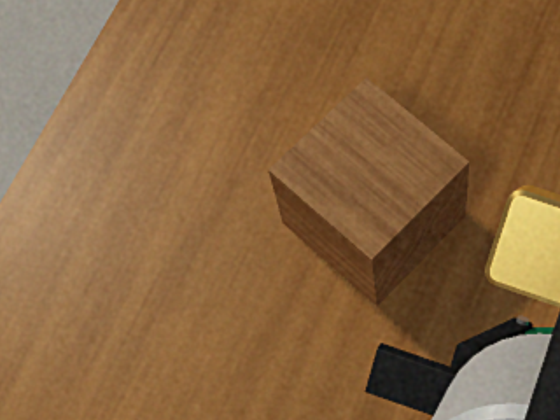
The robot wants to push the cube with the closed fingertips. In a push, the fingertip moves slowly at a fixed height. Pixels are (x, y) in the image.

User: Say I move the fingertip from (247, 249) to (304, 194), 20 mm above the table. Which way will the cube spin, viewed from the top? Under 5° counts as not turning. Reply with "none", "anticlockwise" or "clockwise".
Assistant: clockwise
